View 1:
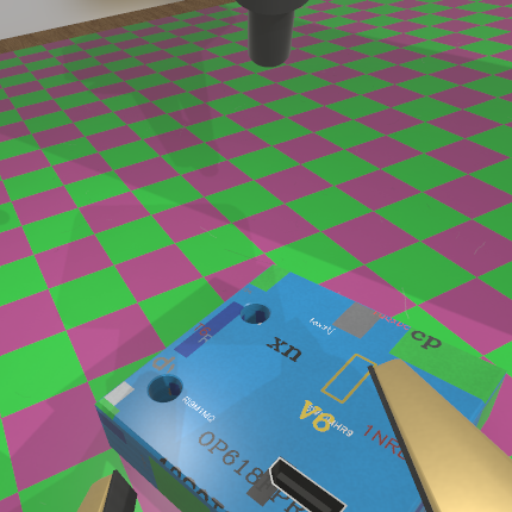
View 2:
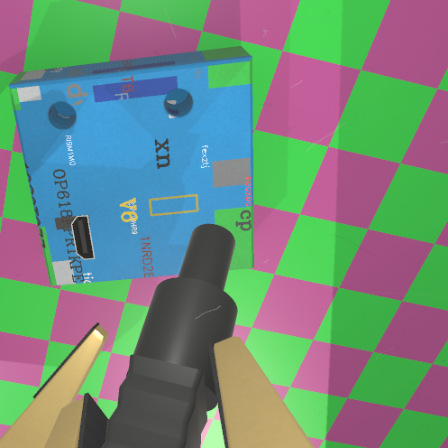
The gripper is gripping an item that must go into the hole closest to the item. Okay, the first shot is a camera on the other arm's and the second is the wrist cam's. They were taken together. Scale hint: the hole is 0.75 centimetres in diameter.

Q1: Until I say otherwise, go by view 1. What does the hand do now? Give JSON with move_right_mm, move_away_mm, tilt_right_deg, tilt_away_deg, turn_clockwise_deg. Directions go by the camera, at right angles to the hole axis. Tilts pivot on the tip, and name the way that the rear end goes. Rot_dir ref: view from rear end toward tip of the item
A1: {"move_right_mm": -4.8, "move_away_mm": 3.1, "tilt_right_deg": -3, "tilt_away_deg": 29, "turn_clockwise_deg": 0}

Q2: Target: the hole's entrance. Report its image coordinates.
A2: (255, 312)

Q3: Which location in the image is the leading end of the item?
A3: (269, 51)

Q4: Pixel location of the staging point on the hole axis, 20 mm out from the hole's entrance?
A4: (251, 247)

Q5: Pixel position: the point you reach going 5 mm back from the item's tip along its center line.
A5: (270, 27)

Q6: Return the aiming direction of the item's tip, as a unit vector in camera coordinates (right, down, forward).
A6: [0.07, 0.36, 0.93]

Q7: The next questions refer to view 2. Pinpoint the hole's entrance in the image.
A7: (178, 103)

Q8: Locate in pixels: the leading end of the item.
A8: (213, 237)

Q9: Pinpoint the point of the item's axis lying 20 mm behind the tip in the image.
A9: (184, 342)

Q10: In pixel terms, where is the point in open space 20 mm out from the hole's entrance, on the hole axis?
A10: (185, 126)

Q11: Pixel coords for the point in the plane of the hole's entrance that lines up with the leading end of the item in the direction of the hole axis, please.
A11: (182, 124)

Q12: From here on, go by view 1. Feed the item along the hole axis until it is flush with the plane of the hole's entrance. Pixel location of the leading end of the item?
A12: (274, 320)

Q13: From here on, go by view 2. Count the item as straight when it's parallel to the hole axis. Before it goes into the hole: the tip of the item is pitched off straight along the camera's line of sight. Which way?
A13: Toward the lens

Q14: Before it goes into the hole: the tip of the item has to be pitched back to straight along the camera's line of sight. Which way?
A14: Away from the lens
